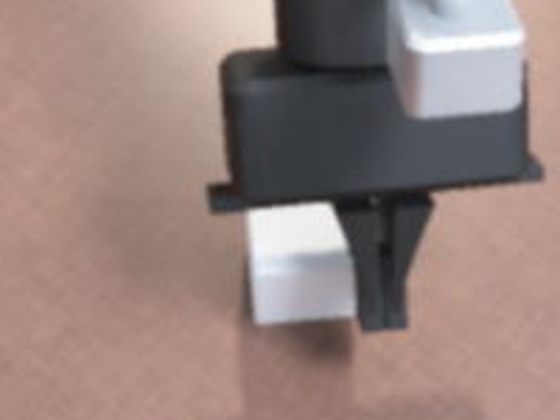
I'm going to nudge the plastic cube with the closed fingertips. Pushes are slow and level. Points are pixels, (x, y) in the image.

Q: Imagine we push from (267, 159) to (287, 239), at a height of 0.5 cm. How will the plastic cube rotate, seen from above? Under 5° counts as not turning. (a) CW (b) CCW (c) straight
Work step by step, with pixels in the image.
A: In the image, it goes mostly down.
The center of mass is at (300, 252). Projected to the push's height, it's at (299, 270).
The push's line passes through the center of mass.
Pushing down, through the center of mass, slides it with almost no turn.
Answer: c
